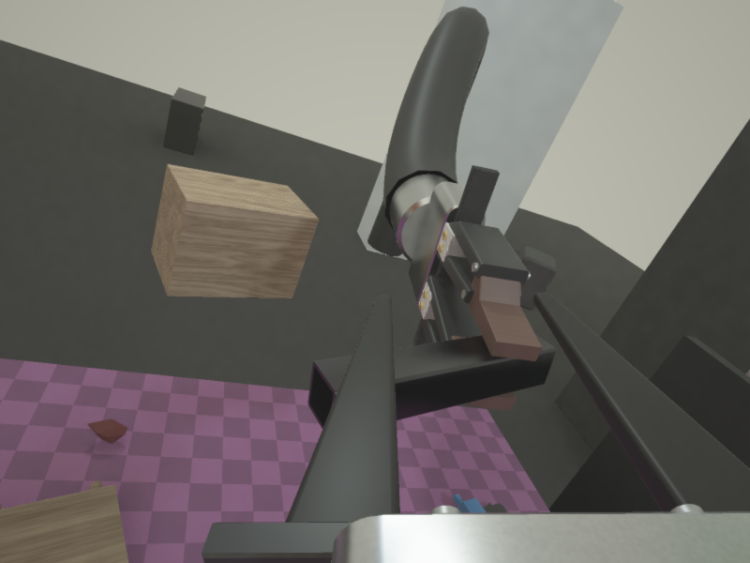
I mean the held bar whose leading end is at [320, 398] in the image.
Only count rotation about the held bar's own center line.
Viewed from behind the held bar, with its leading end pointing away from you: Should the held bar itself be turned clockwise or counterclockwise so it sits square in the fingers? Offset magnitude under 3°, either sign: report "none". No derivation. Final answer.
Counterclockwise
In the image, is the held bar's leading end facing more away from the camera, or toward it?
Toward
